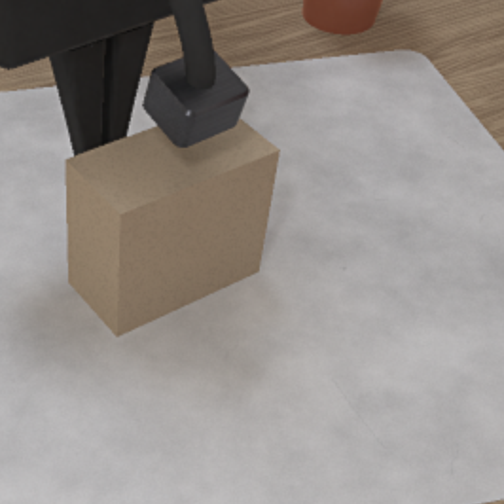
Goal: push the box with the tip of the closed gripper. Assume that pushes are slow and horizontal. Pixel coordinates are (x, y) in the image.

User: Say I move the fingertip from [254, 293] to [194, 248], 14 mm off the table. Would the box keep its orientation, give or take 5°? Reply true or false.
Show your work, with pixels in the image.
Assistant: In the image, it goes mostly left.
The center of mass is at [168, 219]. Projected to the push's height, it's at [165, 258].
The push's line passes above the center of mass.
Pushing left, above the center of mass, turns it counterclockwise.
Answer: false
